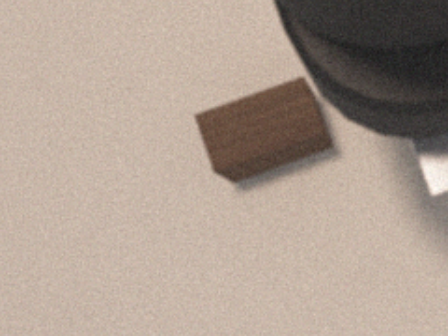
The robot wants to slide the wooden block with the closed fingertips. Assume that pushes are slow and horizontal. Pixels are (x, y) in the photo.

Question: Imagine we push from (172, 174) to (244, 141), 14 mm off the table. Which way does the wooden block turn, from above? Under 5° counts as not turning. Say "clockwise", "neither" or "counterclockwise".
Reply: neither

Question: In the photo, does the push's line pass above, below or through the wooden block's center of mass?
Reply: Through it

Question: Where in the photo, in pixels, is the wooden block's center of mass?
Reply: (267, 131)

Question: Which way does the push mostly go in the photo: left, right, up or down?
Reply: right
